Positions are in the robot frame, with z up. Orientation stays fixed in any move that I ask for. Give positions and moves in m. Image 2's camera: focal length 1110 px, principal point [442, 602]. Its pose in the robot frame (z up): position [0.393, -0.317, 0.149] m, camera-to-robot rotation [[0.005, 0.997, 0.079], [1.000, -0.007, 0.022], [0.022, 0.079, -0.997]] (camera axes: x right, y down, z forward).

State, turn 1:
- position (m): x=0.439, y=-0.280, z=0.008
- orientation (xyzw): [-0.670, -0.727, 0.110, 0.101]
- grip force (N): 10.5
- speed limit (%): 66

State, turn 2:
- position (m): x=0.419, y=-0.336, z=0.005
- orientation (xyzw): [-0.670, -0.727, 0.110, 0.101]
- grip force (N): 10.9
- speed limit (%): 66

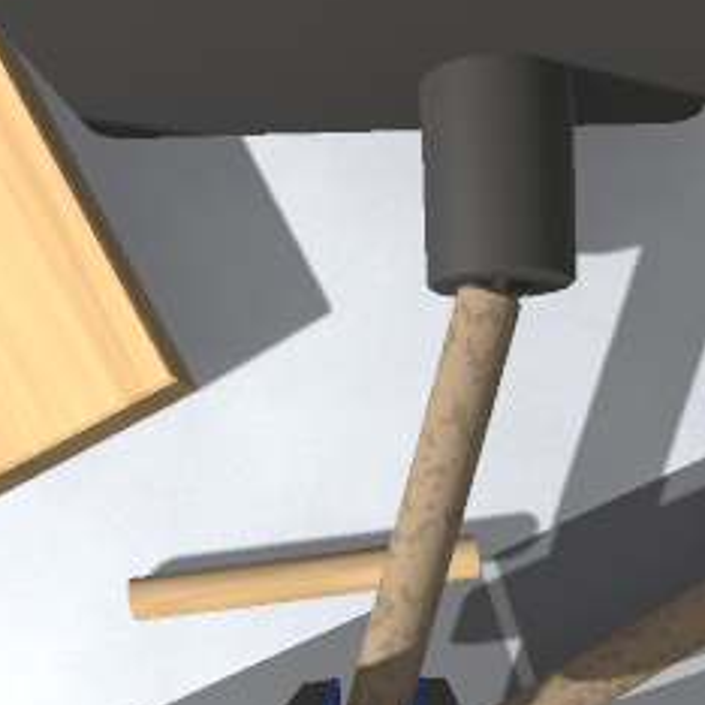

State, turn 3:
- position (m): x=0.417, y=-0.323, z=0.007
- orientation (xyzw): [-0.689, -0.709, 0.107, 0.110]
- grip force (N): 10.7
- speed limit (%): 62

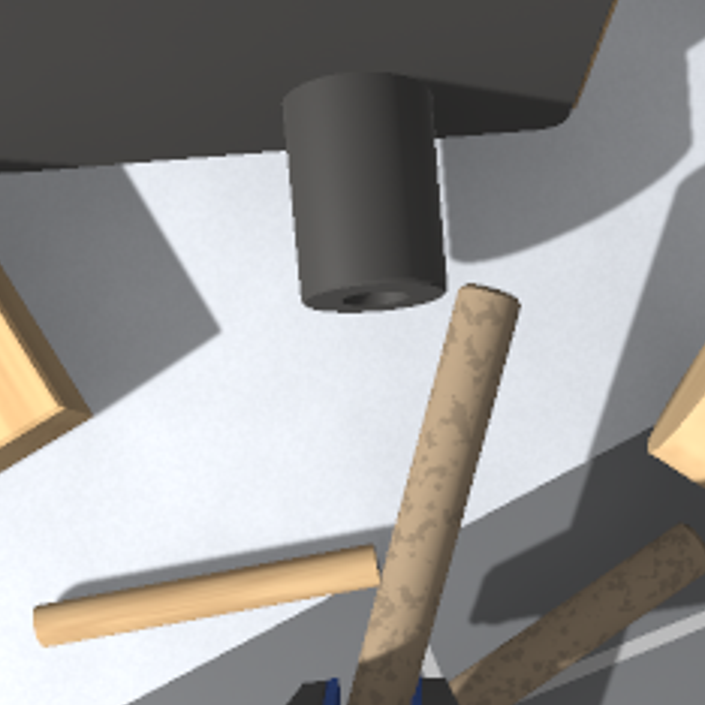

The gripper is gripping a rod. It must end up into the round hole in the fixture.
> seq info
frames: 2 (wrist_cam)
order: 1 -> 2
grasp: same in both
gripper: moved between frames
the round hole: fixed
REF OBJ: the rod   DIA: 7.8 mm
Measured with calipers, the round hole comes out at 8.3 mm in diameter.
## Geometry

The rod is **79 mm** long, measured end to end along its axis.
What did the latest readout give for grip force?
10.7 N
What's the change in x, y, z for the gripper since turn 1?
x=-0.022, y=-0.043, z=-0.001
